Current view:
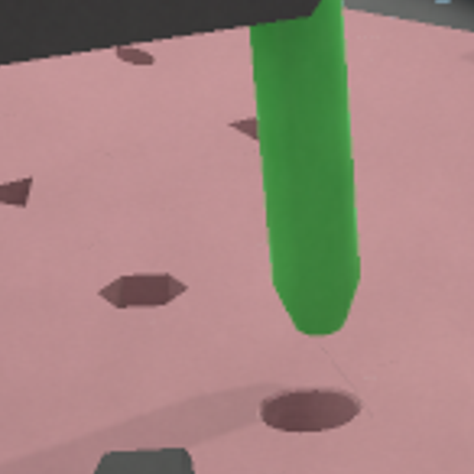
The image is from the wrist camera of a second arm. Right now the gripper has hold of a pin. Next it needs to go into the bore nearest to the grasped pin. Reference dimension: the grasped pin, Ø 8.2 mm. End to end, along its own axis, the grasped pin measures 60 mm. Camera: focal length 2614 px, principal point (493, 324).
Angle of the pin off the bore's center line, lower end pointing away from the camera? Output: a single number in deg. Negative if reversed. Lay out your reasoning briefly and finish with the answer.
If it were straight, the pin would be seen about 65° from end-on
It's seen about 56° from end-on
Its rear end leans 65 - 56 = 9° toward the camera, so its lower end points away from the camera
Final answer: 9

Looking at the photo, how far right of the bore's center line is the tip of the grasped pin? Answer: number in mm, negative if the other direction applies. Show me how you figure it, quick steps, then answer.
Lower end at (319, 321), bore at (309, 408)
Gap along the axis ≈ 5.8 mm
Pushed straight in, it lands at (323, 377)
Its miss has a component of 16.0 px right
Scale that way ≈ 10.74 px/mm
Offset = 16.0 / 10.74 = 1.5 mm
Final answer: 1.5

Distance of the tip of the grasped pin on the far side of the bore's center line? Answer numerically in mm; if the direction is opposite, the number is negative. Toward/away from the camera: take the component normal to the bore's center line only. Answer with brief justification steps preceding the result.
Lower end at (319, 321), bore at (309, 408)
Gap along the axis ≈ 5.8 mm
Pushed straight in, it lands at (323, 377)
Its miss has a component of 30.1 px away from the camera
Scale that way ≈ 4.71 px/mm
Offset = 30.1 / 4.71 = 6.4 mm
Final answer: 6.4

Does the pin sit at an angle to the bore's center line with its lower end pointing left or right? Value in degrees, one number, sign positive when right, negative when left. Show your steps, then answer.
Lower end at (319, 321)
20 mm back along its center line: (305, 135)
If it were straight, that would be at (307, 120)
The difference has a component of 3.6 px left
At about 11.17 px/mm, that's 3.6 / 11.17 = 0.3 mm
Its rear end leans asin(0.3 / 20) = 1° that way, so its lower end points right
Final answer: 1

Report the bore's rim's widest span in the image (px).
97 px

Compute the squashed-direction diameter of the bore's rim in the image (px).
43 px

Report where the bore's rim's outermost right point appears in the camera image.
(357, 405)

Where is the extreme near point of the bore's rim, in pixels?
(310, 430)

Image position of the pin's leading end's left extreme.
(293, 323)

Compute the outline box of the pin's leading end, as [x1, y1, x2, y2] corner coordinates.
[294, 307, 345, 336]

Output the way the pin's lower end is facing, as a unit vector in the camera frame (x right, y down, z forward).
[0.03, 0.83, 0.56]

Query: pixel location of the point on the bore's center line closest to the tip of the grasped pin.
(305, 351)

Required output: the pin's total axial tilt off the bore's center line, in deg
9°
